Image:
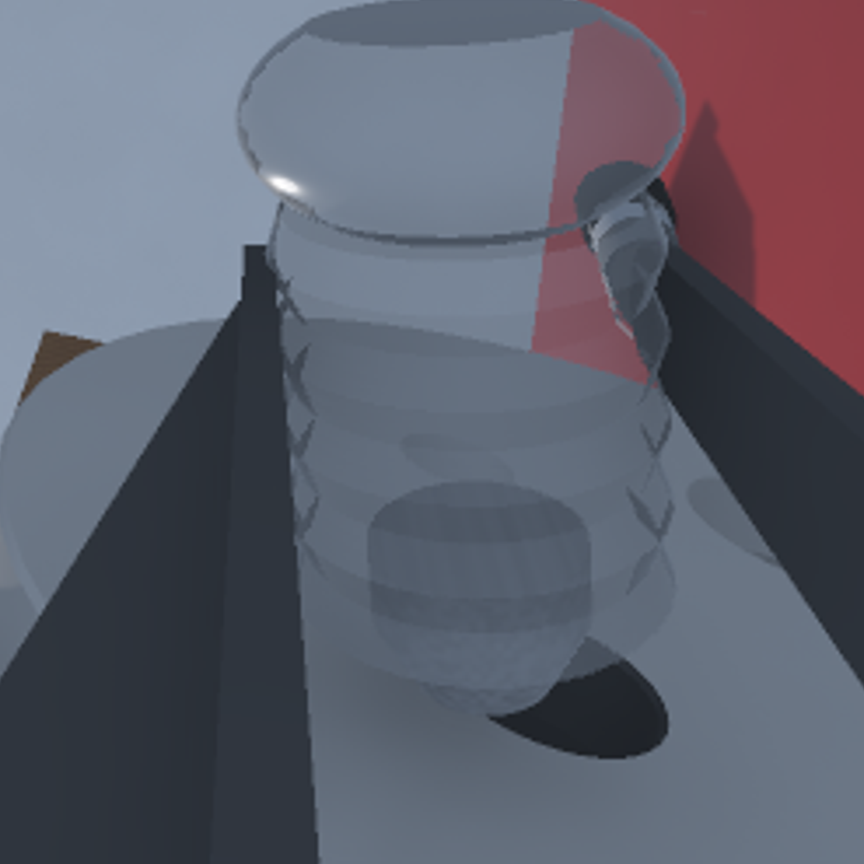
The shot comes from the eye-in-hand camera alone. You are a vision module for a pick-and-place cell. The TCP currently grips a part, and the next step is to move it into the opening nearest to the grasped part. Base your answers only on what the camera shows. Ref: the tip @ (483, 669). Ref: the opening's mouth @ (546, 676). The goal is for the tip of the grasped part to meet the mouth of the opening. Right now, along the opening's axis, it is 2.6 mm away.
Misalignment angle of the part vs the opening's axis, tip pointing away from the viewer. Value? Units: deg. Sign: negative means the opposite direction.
9
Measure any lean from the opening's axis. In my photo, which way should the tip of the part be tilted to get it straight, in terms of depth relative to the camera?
Toward the camera
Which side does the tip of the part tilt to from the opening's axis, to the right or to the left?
right
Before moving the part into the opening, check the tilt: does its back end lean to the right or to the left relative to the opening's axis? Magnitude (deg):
15° left
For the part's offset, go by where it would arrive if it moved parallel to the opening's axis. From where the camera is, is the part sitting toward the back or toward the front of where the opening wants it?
front
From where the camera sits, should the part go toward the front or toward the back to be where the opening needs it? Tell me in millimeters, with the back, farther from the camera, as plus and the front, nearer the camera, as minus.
+8 mm
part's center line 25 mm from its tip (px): (471, 423)
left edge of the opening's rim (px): (436, 633)
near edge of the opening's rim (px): (532, 736)
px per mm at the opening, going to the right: 10.6
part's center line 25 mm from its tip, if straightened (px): (549, 423)
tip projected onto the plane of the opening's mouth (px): (476, 694)
